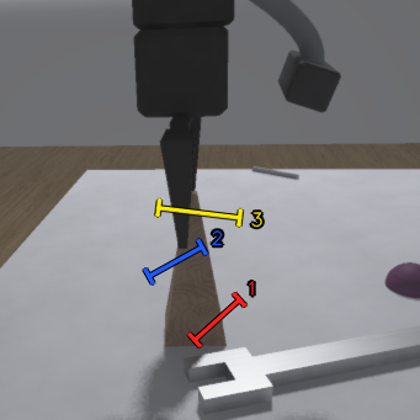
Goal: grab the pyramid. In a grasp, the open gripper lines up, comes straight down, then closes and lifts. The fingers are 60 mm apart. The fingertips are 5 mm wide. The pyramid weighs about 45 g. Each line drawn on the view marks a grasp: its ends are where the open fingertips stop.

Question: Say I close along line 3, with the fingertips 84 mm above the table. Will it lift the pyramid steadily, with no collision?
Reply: No.
